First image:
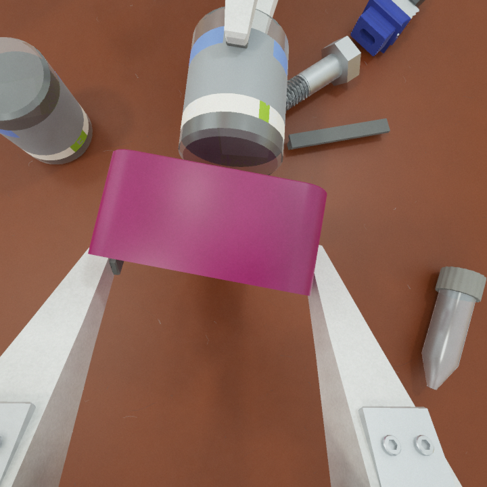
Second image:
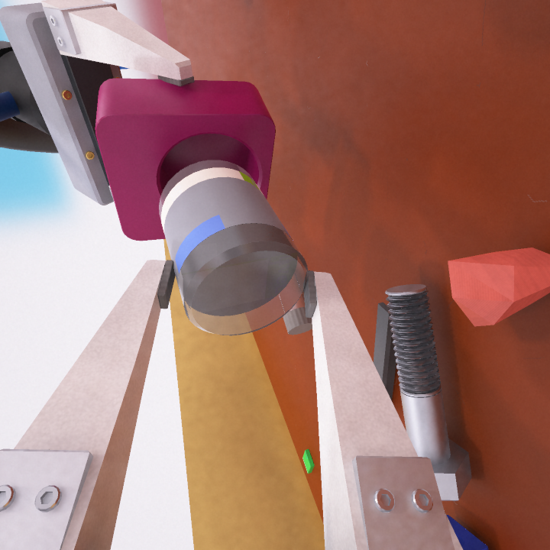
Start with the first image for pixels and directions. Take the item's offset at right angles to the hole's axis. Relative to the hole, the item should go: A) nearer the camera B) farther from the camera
B
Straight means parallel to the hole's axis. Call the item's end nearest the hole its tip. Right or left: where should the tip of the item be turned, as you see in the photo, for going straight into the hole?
left
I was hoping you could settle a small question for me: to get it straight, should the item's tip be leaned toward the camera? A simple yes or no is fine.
No
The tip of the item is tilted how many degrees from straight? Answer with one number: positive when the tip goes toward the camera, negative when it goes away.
+6°
